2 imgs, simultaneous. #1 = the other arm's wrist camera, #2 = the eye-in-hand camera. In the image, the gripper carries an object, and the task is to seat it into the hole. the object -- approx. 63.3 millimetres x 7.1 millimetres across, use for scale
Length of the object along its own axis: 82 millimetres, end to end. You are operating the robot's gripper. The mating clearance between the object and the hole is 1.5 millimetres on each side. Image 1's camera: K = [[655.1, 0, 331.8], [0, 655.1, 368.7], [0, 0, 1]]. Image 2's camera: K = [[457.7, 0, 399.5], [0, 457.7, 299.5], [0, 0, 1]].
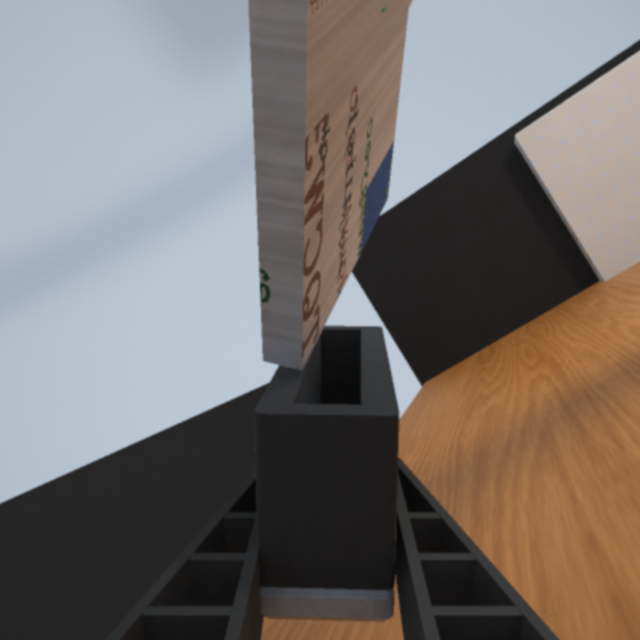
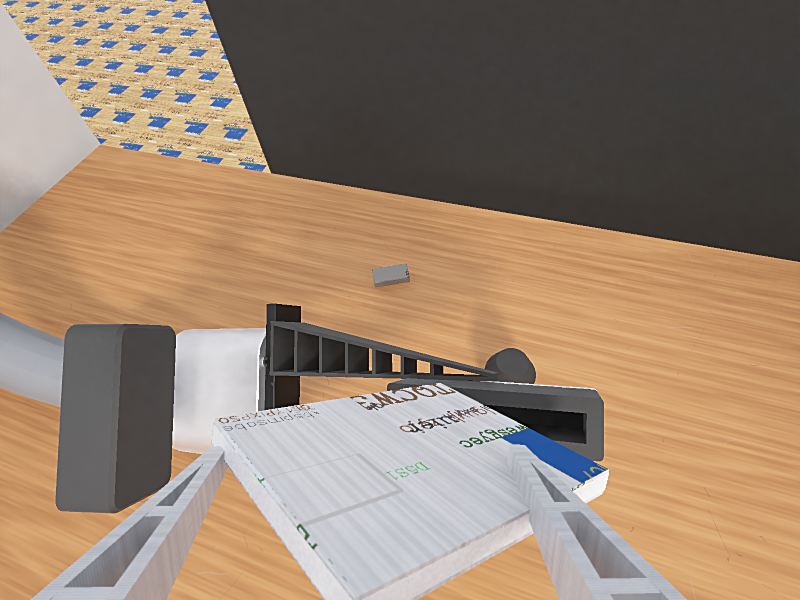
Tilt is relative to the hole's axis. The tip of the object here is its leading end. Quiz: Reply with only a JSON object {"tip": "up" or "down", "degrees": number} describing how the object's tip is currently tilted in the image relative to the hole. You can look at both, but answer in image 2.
{"tip": "up", "degrees": 2}

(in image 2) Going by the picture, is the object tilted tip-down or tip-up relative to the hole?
tip-up

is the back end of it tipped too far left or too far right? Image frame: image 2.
left

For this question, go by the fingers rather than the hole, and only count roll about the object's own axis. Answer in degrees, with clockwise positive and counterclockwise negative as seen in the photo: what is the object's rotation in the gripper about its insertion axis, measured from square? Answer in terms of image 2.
+13°

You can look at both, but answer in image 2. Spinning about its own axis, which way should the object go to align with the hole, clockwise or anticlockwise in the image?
It should go anticlockwise.

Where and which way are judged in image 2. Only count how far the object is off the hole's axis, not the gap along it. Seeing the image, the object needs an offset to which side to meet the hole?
The left

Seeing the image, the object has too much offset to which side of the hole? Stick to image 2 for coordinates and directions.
The right
